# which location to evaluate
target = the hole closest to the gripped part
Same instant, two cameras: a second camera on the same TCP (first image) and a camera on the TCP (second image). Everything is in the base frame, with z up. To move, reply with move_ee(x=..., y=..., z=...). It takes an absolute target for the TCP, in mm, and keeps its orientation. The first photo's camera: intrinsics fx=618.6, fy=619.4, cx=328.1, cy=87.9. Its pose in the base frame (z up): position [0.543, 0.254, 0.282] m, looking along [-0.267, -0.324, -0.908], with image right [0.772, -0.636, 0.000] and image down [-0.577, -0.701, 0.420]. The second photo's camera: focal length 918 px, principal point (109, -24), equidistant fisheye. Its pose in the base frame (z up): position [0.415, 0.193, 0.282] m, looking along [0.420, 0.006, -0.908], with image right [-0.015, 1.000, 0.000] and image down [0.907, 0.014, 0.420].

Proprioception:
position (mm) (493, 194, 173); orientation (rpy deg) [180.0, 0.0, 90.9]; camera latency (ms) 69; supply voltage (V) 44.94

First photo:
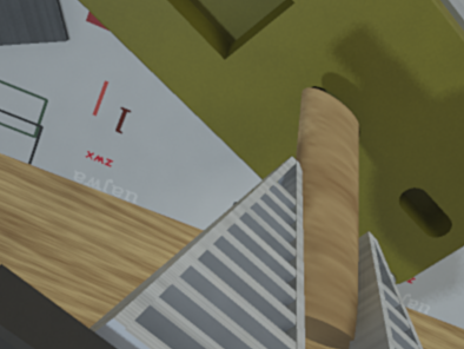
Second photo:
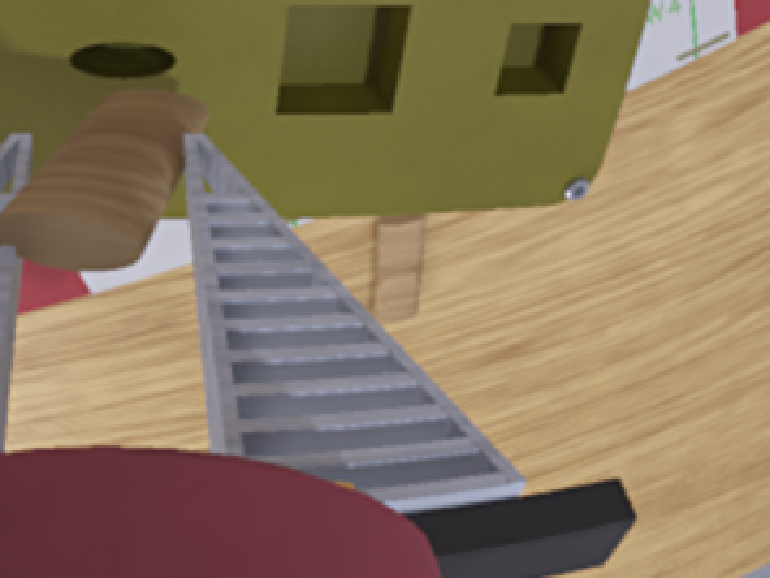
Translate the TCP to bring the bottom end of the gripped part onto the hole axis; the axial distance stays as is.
move_ee(x=490, y=189, z=173)

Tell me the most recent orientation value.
[180.0, 0.0, 90.9]
